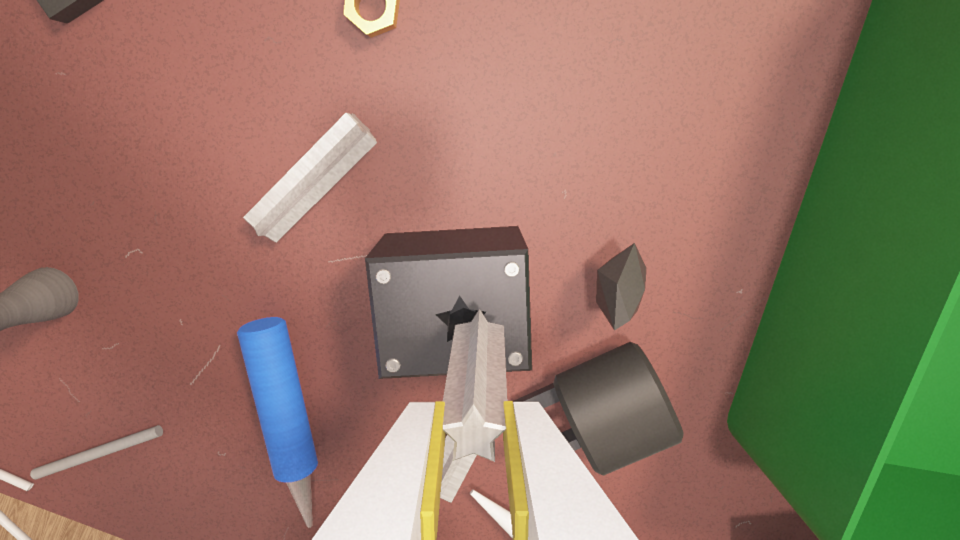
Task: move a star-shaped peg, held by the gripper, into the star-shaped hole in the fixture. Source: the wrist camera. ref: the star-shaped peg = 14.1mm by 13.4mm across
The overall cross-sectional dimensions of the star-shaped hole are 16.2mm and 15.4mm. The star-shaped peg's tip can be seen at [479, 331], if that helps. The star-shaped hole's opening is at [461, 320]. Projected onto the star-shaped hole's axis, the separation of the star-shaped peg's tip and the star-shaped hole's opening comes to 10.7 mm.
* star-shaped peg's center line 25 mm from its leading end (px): [477, 371]
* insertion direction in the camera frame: [0.00, -0.27, 0.96]
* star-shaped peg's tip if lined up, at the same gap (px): [460, 333]
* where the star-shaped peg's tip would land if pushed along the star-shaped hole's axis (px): [479, 319]
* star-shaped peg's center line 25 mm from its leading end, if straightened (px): [480, 368]

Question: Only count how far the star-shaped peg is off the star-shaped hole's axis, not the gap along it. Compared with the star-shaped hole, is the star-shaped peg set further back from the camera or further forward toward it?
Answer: Further forward

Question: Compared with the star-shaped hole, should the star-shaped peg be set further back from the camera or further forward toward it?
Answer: Further back

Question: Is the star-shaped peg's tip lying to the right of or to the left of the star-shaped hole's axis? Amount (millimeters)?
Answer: right, 5.6 mm

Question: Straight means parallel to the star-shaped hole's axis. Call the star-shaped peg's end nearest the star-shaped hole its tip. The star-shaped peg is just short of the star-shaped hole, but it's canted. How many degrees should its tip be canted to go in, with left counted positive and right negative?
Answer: +2°

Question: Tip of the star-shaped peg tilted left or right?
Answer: Right

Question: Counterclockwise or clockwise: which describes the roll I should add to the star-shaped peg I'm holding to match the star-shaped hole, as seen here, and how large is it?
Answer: Counterclockwise, 3°.

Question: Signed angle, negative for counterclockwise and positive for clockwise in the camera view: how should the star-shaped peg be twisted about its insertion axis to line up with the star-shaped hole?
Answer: -3°

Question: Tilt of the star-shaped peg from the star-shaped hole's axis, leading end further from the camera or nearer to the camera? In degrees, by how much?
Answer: nearer, 2°

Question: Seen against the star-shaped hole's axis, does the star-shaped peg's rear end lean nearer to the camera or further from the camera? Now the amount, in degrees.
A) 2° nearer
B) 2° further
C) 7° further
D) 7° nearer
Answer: B
